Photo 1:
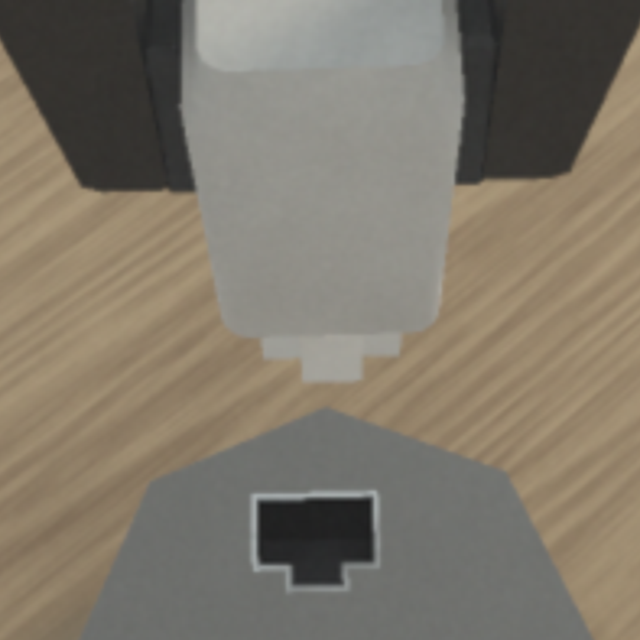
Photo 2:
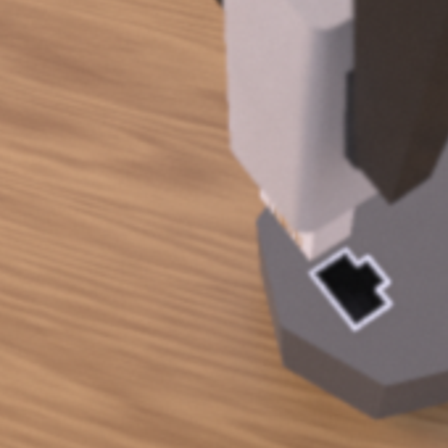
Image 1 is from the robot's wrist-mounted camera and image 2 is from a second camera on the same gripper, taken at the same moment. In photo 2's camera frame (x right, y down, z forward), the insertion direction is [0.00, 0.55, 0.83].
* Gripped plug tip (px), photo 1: (330, 322)
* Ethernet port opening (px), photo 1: (315, 530)
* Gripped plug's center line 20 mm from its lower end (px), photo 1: (327, 223)
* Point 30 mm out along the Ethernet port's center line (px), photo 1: (308, 427)
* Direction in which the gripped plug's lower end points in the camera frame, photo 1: [0.03, 0.47, 0.88]
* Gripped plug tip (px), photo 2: (305, 217)
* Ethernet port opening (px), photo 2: (350, 288)
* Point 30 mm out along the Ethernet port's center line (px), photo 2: (359, 210)
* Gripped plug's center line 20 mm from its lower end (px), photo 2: (311, 142)
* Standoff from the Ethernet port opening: 34 mm
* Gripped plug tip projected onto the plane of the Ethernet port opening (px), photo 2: (303, 304)
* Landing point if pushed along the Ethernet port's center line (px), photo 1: (334, 454)

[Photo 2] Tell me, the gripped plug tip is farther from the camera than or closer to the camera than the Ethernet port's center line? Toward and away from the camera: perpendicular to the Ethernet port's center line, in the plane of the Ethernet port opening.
Closer

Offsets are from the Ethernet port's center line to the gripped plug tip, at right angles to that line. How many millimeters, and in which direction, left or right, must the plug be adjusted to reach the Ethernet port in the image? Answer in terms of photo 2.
8 mm, right

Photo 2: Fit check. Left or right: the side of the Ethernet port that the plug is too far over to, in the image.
Left

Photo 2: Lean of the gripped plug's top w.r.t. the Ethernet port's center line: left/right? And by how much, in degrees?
2 degrees right

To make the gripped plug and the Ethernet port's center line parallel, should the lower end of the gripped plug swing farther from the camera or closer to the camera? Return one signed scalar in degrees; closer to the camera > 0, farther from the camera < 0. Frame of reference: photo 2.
-1
